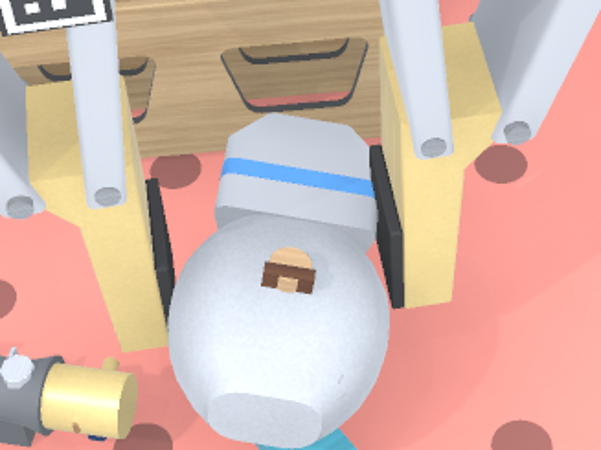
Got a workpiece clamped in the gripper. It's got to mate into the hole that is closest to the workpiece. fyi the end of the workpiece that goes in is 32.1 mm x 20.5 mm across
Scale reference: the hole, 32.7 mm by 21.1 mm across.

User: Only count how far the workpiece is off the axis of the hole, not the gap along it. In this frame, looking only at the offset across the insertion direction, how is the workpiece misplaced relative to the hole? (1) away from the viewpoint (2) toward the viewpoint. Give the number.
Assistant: 2

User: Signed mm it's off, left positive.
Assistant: -1 mm

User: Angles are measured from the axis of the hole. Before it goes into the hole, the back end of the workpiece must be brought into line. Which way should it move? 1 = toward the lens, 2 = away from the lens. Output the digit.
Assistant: 2

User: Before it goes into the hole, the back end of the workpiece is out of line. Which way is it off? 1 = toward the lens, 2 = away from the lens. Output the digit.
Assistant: 1

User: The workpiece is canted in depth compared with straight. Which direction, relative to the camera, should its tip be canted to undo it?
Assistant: Toward the camera

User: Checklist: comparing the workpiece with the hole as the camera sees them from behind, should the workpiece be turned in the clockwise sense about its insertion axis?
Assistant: No

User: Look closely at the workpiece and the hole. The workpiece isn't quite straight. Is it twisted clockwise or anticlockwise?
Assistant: clockwise

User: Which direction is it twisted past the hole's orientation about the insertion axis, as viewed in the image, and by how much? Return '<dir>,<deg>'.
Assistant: clockwise,11

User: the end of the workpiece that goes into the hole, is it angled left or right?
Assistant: right

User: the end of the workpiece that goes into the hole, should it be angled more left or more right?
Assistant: left
